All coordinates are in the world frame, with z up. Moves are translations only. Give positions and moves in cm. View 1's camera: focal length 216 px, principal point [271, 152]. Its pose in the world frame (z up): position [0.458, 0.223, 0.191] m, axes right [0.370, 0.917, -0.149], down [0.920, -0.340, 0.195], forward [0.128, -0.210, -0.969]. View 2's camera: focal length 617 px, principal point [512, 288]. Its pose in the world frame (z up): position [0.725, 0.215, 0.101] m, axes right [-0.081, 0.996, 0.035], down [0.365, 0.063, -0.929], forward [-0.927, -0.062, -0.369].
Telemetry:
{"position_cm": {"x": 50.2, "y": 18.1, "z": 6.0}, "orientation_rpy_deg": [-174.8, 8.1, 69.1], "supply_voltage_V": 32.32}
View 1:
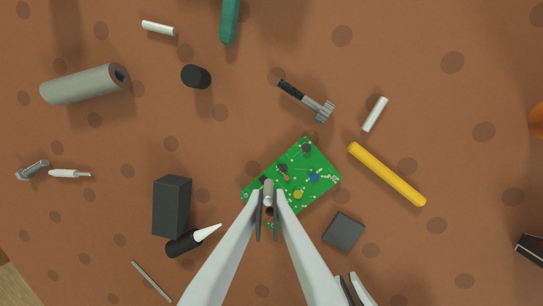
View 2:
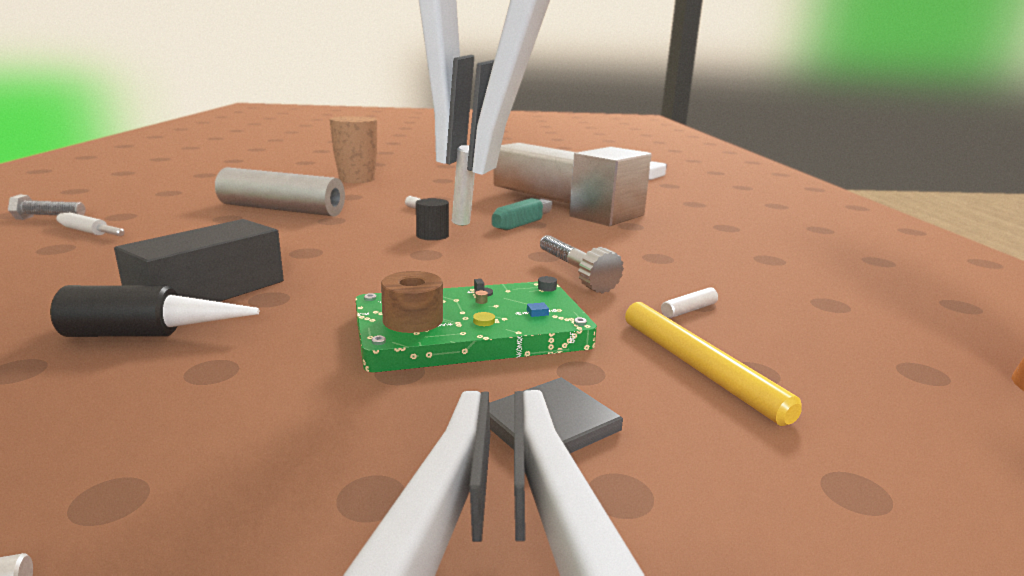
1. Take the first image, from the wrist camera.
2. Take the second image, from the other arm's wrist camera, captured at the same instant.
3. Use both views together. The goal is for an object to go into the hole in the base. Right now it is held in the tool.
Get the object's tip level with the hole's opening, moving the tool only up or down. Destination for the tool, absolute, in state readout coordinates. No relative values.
{"x": 50.2, "y": 18.1, "z": 4.6}

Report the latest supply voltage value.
32.32 V
